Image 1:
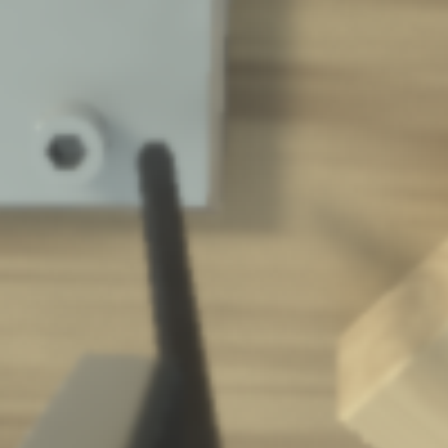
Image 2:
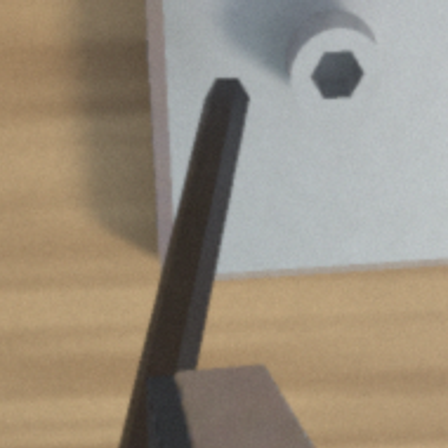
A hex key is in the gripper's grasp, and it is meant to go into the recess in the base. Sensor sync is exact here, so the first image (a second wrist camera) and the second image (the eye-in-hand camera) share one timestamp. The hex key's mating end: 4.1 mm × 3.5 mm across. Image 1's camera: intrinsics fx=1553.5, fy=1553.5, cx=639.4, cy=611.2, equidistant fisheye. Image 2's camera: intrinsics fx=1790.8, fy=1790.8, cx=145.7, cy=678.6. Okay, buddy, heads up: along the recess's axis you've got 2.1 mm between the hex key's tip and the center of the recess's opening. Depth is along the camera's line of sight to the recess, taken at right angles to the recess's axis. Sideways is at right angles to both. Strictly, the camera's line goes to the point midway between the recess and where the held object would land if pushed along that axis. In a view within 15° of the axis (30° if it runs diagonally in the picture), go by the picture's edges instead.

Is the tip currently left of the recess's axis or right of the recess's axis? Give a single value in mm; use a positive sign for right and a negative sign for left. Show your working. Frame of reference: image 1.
Tip at (155, 155), recess at (66, 151)
Gap along the axis ≈ 2.1 mm
Pushed straight in, it lands at (157, 148)
Its miss has a component of 83.5 px right
Scale that way ≈ 8.96 px/mm
Offset = 83.5 / 8.96 = 9.3 mm
Answer: 9.3

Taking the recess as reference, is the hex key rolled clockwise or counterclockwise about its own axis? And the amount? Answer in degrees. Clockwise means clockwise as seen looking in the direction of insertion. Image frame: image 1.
1° clockwise

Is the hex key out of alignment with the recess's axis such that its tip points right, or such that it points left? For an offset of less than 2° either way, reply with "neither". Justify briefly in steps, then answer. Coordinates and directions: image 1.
Tip at (155, 155)
50 mm back along its center line: (184, 377)
If it were straight, that would be at (88, 384)
The difference has a component of 87.9 px right
At about 12.27 px/mm, that's 87.9 / 12.27 = 7.2 mm
Its tail end leans asin(7.2 / 50) = 8° that way, so its tip points left
Answer: Left
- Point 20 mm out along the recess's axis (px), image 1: (34, 226)
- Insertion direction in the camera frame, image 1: [-0.16, -0.62, 0.77]
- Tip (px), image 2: (227, 96)
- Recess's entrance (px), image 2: (337, 75)
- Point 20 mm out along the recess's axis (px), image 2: (366, 162)
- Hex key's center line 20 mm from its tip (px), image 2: (207, 189)
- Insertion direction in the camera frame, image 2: [-0.04, -0.62, 0.78]
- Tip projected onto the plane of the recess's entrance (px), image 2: (226, 88)
